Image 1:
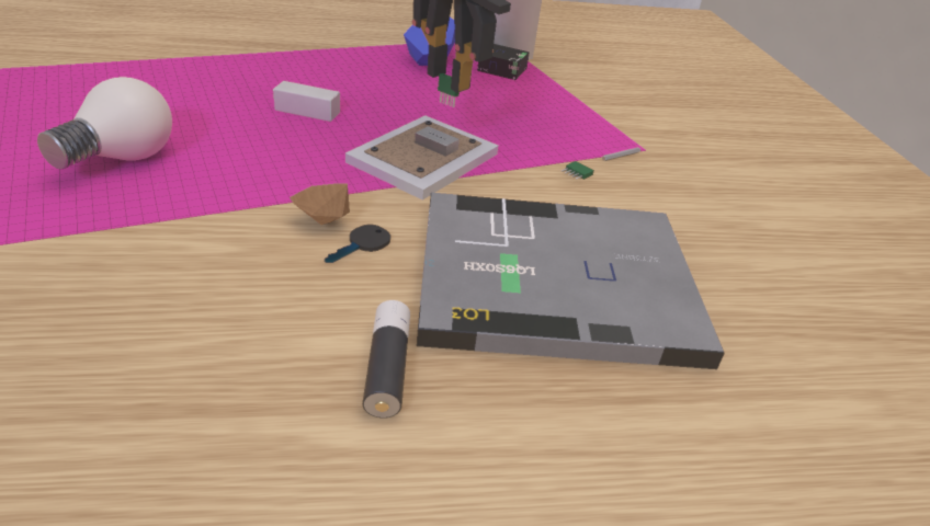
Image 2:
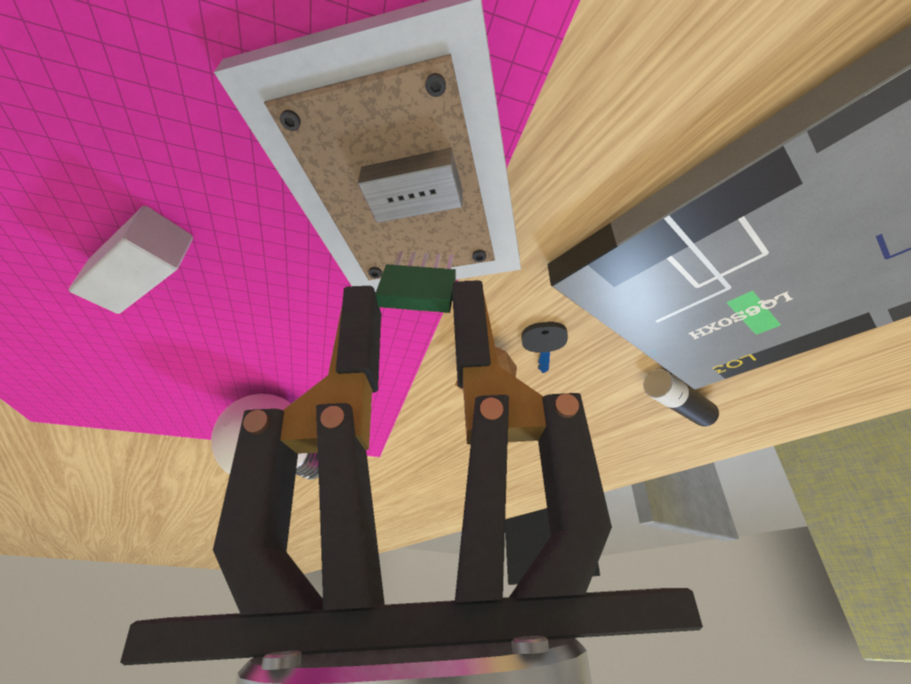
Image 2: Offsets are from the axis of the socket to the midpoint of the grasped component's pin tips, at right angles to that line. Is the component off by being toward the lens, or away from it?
Toward the lens, 2.3 mm.
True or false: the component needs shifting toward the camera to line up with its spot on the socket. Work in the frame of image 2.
False
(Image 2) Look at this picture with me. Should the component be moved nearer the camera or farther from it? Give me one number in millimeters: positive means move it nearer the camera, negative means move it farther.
-2.3 mm
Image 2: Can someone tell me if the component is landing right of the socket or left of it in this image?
It's landing right of it.
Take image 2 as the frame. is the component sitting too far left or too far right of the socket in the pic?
too far right
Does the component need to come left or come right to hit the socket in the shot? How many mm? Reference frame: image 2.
Left, 5.8 mm
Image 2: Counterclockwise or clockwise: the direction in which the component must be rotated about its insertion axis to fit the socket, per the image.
counterclockwise
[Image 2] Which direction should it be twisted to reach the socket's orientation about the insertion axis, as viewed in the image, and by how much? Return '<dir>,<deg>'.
counterclockwise,12
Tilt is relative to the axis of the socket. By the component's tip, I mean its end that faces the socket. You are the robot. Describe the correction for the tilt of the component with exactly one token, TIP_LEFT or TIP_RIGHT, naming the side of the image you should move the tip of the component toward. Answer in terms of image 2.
TIP_LEFT
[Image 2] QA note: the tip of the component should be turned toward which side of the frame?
Left
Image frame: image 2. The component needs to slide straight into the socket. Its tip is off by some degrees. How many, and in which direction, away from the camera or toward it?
7 degrees, away from the camera.
